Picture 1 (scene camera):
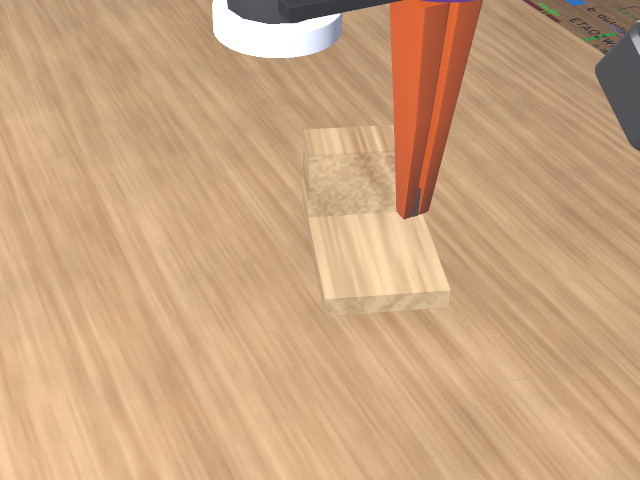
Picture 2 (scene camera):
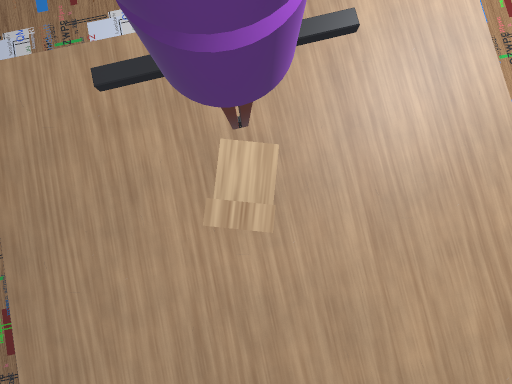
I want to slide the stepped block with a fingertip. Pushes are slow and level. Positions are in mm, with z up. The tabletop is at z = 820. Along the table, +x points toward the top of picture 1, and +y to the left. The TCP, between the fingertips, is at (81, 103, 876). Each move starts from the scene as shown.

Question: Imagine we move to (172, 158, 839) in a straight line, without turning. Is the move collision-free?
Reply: No

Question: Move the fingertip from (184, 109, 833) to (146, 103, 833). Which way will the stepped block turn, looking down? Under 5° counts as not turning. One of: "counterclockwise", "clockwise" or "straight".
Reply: clockwise

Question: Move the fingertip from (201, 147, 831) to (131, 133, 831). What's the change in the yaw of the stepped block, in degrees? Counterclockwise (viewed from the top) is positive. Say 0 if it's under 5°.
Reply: 38

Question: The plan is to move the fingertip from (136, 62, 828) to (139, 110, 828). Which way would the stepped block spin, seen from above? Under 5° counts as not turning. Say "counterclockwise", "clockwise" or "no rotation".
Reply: no rotation

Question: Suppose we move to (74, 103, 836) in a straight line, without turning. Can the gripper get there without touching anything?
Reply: Yes

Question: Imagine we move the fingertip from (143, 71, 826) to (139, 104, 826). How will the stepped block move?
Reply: It slides along with almost no turn.

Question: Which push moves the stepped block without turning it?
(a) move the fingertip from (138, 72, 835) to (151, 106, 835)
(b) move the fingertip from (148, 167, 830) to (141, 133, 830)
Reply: (b)

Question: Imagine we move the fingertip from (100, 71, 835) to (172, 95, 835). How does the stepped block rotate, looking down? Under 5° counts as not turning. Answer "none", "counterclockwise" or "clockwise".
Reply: counterclockwise

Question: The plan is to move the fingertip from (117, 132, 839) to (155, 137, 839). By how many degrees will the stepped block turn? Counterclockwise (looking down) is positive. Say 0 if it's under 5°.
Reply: -27

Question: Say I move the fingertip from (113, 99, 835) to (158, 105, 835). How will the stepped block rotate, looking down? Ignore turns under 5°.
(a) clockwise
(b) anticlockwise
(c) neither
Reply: b

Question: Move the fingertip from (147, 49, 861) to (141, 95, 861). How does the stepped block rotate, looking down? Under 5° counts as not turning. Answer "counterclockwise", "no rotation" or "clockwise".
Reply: no rotation

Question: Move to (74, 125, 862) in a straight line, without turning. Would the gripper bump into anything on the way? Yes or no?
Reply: No
